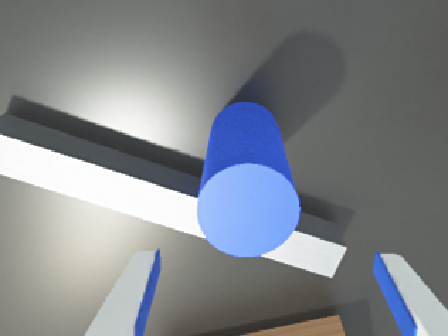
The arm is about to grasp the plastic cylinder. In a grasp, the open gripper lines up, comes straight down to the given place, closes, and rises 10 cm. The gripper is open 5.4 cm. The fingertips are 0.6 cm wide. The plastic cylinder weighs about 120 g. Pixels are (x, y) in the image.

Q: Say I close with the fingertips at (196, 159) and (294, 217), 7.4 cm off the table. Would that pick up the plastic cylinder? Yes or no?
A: Yes
